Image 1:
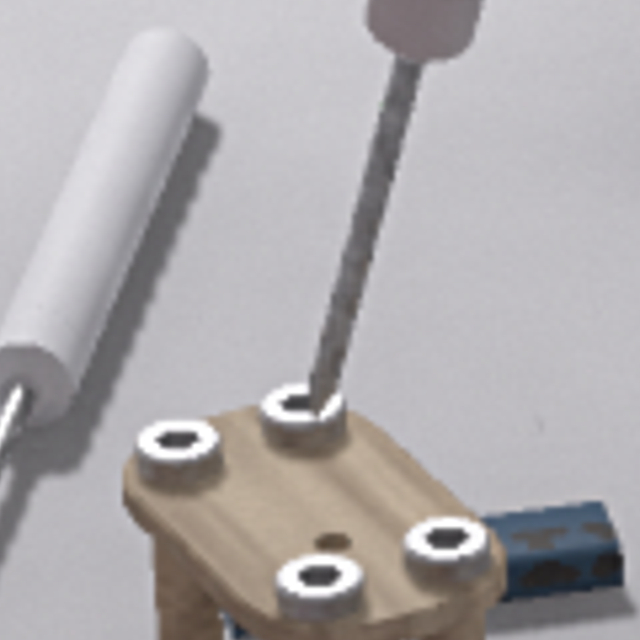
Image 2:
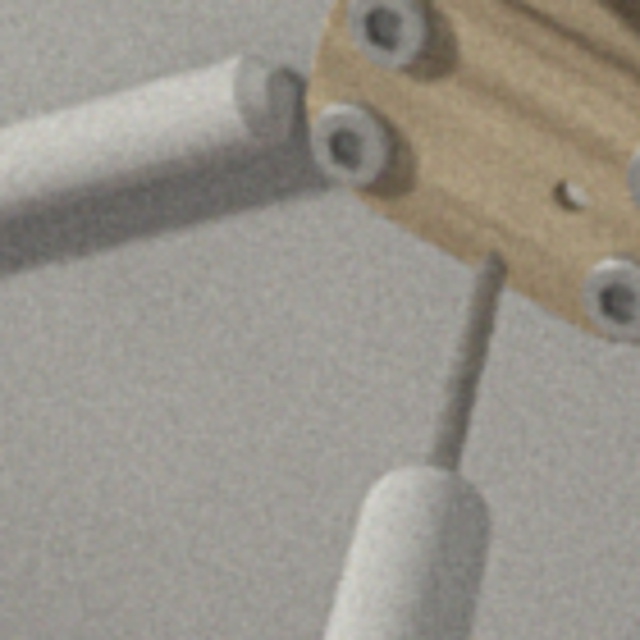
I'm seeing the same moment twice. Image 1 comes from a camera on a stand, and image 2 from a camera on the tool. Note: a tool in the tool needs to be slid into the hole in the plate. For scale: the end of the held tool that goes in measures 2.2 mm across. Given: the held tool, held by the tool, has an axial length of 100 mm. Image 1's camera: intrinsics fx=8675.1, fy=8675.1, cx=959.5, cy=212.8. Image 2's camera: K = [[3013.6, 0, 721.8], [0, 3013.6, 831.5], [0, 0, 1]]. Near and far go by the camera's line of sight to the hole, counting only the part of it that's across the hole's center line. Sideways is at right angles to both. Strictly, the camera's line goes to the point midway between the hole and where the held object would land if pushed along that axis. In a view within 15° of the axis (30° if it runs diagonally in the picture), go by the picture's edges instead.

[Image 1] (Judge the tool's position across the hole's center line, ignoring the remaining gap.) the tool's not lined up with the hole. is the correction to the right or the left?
to the right

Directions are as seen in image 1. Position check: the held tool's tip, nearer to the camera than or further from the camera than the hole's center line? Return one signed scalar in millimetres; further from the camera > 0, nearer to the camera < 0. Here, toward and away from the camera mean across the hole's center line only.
1

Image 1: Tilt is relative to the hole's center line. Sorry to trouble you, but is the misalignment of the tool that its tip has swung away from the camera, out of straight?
Yes

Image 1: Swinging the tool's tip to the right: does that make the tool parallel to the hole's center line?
yes

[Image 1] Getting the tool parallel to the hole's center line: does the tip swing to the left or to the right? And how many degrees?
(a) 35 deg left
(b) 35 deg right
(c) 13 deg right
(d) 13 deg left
c
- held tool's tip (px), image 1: (313, 419)
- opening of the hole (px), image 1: (332, 542)
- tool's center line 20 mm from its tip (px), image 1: (366, 222)
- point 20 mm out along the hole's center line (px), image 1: (319, 305)
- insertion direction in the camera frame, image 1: [0.01, 0.88, 0.47]
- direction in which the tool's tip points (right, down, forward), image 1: [-0.24, 0.73, 0.64]
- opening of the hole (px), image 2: (570, 199)
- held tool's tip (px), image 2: (497, 251)
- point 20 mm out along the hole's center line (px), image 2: (447, 303)
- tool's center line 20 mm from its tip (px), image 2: (464, 378)
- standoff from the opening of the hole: 10 mm
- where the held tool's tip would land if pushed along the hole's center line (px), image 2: (557, 200)
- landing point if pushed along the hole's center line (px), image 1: (320, 539)

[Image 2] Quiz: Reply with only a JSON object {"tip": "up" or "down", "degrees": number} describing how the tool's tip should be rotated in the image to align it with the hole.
{"tip": "down", "degrees": 14}

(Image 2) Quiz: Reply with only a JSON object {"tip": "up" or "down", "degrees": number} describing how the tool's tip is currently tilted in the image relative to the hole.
{"tip": "up", "degrees": 14}
